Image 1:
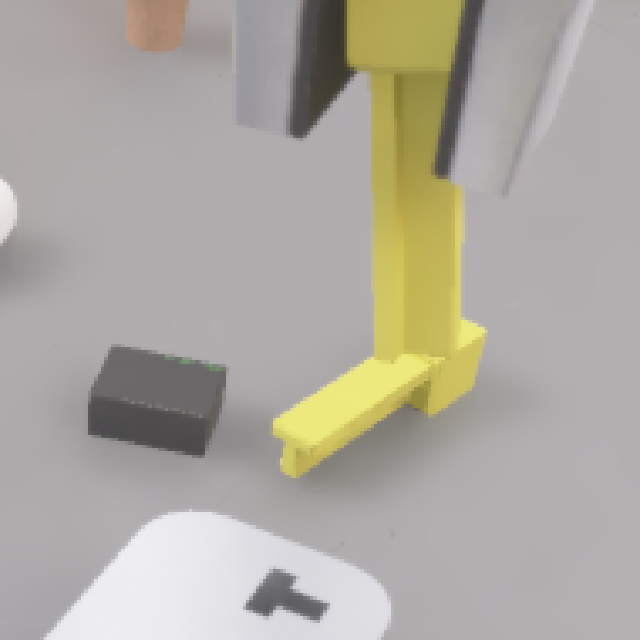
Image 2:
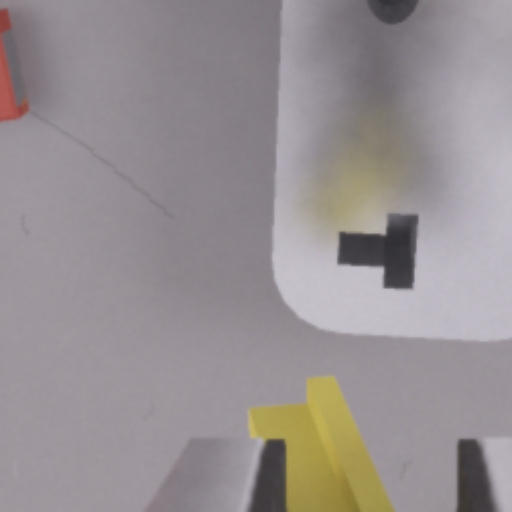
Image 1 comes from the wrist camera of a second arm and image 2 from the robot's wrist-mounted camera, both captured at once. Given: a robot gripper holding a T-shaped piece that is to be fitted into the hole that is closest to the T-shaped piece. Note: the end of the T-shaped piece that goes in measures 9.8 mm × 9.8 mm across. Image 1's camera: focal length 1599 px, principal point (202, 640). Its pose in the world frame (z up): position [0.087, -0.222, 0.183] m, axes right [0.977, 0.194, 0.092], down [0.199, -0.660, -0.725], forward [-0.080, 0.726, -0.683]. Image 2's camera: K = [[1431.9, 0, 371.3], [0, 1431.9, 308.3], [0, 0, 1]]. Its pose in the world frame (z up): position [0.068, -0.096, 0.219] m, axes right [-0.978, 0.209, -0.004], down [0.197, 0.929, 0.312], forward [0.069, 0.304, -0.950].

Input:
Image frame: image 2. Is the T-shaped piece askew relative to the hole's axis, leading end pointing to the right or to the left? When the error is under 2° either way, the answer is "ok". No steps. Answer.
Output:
Left

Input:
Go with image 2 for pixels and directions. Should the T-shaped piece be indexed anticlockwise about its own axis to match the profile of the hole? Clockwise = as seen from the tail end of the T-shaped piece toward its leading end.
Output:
No

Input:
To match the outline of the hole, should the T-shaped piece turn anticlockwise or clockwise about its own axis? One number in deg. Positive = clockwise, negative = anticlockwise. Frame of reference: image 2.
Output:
3

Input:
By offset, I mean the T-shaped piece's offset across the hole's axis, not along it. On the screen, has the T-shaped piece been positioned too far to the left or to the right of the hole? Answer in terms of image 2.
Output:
It has been positioned too far to the left.

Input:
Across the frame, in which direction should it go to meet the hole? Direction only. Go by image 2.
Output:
right

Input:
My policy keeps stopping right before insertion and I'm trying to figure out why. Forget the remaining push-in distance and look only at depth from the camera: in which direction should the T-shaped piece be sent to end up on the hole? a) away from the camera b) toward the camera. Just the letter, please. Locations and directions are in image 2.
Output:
b
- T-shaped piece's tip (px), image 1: (420, 350)
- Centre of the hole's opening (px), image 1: (291, 600)
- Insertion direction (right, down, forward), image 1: [-0.09, 0.72, 0.68]
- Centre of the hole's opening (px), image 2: (376, 250)
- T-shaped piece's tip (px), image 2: (291, 416)
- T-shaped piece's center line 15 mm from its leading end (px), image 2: (311, 475)
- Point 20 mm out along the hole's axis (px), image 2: (376, 293)
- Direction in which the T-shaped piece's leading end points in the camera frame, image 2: [-0.20, -0.34, 0.92]
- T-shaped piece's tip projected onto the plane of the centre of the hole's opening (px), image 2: (308, 300)
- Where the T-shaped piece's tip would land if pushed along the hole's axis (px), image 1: (368, 592)
